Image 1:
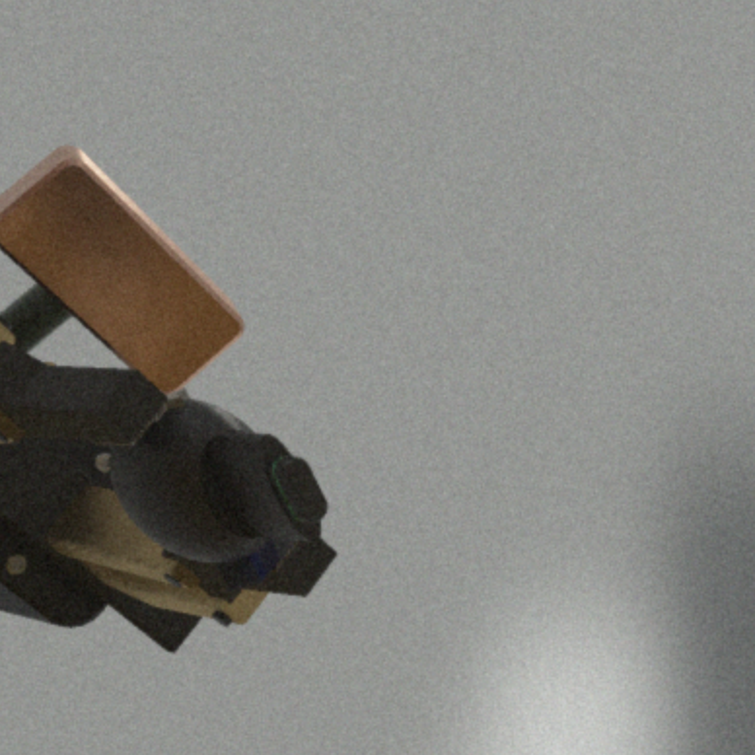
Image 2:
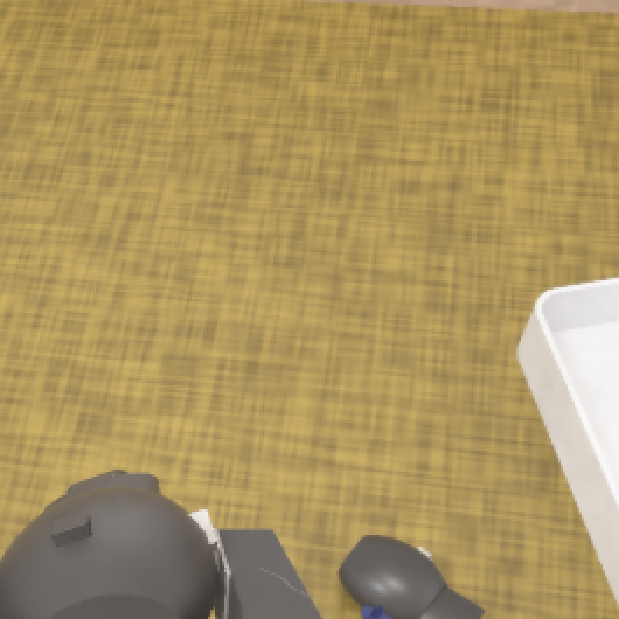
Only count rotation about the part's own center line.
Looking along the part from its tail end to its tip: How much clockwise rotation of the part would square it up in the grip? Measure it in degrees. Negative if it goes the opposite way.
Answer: 20
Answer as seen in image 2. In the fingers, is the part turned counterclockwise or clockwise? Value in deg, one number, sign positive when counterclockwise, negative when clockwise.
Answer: 20
